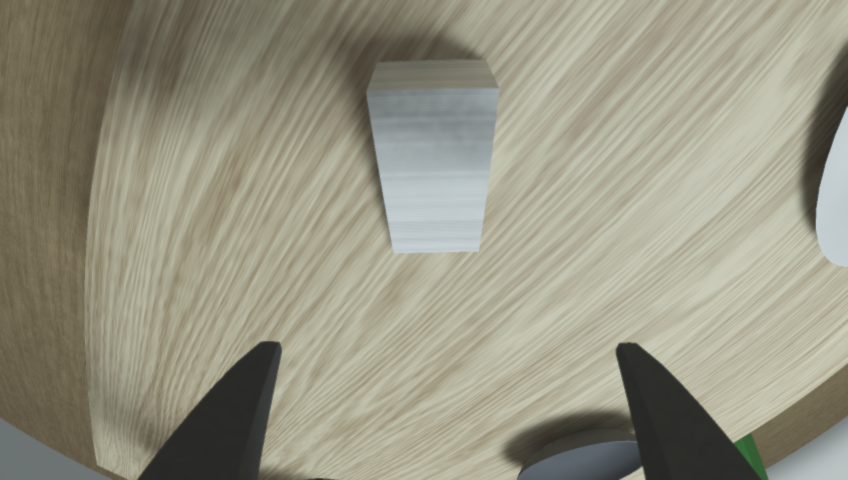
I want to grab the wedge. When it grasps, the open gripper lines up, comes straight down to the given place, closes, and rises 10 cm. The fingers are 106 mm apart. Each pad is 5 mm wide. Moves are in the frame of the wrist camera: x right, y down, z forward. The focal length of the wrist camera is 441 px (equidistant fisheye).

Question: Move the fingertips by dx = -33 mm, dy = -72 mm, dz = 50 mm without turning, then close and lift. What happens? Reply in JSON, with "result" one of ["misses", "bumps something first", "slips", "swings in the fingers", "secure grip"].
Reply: {"result": "secure grip"}

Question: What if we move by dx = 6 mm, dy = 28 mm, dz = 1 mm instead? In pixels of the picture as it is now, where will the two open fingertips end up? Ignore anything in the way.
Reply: [303, 427] and [623, 422]

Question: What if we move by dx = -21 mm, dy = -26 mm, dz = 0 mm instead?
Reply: [216, 259] and [558, 265]
